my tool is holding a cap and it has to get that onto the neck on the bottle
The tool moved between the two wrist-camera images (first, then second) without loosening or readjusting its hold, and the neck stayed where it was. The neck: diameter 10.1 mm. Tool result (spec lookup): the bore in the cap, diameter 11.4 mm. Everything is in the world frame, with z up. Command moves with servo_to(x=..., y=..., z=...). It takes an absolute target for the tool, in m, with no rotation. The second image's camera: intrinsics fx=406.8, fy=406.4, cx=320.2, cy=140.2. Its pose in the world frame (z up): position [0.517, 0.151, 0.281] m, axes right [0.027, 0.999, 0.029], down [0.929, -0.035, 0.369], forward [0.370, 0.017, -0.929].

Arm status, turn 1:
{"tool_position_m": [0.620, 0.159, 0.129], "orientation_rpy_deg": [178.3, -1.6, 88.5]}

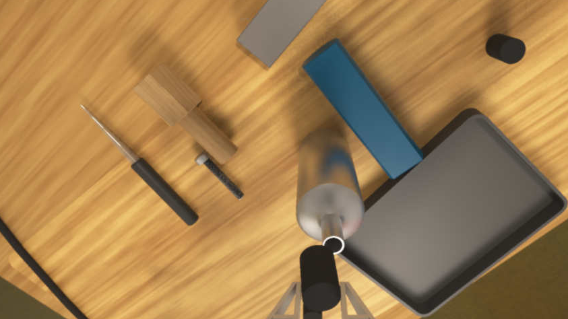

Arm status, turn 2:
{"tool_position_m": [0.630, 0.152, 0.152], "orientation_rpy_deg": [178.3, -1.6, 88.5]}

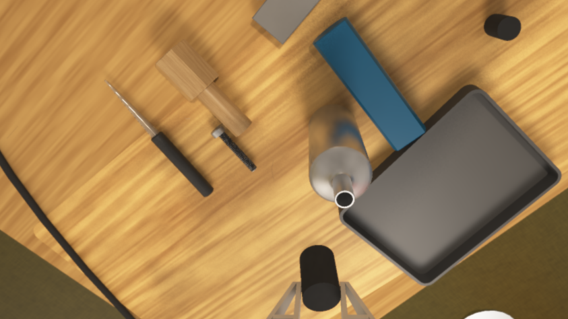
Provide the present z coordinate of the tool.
0.152 m
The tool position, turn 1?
[0.620, 0.159, 0.129]
